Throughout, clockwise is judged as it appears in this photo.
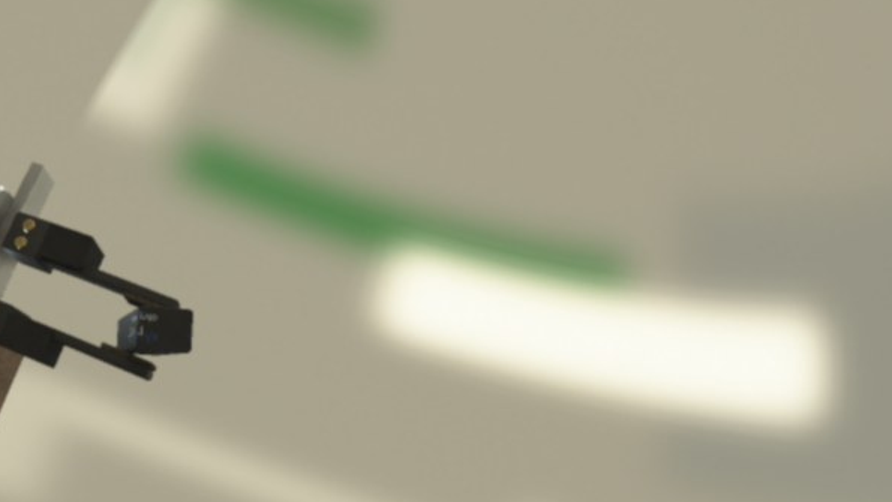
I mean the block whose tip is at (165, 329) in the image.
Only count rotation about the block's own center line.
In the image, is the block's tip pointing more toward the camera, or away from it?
toward
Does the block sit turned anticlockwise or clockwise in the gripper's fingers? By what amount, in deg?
20.6° anticlockwise
